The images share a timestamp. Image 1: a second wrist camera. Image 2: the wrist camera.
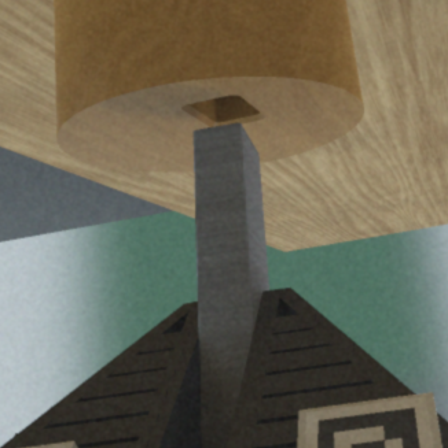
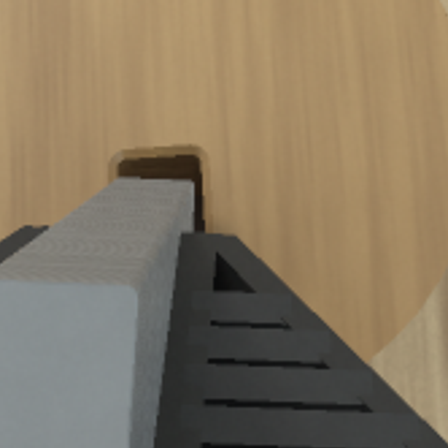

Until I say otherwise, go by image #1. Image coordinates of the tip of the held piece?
(227, 142)

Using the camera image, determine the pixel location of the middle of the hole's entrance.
(225, 112)

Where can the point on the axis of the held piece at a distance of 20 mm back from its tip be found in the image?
(232, 239)

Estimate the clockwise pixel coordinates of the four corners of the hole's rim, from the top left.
(184, 107), (234, 96), (262, 118), (217, 127)

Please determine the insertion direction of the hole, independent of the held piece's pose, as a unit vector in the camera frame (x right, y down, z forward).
[-0.14, -0.94, 0.32]

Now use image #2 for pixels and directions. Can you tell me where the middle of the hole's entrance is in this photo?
(161, 225)

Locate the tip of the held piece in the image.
(150, 249)

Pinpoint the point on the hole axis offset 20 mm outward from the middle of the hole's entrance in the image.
(151, 210)

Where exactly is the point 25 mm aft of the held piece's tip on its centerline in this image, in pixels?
(133, 278)

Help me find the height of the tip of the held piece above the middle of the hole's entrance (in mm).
7.4

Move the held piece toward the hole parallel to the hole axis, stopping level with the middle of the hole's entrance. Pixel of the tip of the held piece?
(154, 253)

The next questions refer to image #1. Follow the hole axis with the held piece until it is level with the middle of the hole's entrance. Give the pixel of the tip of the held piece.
(223, 107)

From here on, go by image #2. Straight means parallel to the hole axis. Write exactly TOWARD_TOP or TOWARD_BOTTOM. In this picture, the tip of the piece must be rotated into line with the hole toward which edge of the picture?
TOWARD_BOTTOM

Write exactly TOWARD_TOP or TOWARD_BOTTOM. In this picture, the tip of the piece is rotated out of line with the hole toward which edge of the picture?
TOWARD_TOP

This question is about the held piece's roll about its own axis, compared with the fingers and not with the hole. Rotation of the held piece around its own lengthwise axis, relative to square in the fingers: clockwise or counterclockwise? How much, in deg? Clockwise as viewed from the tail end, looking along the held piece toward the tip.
0.0°

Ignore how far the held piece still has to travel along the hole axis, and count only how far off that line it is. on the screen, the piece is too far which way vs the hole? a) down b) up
a

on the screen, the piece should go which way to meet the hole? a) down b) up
b

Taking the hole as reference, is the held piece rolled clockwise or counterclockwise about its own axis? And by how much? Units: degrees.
6.6° clockwise

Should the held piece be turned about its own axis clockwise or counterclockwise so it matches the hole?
Counterclockwise

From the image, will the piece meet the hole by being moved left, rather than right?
No

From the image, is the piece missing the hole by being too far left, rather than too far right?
Yes
